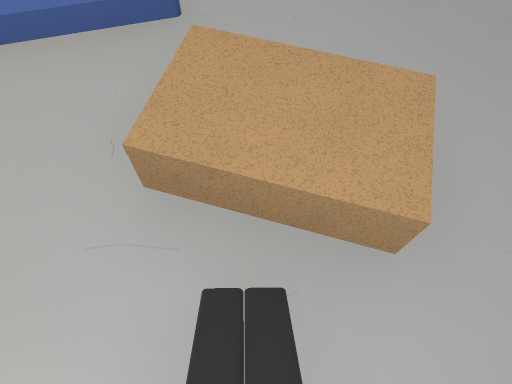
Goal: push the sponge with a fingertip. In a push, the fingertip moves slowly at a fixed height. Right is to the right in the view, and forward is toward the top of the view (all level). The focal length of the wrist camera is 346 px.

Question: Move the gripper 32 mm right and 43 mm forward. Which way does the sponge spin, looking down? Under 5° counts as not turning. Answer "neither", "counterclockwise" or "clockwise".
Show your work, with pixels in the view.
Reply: The push goes from (243, 300) to (329, 187).
In the view, it goes mostly up.
The center of mass is at (287, 132).
The push's line passes right of the center of mass.
Pushing up, right of the center of mass, turns it counterclockwise.
Answer: counterclockwise

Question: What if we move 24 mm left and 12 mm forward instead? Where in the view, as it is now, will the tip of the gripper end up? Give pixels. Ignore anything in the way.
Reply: (172, 263)
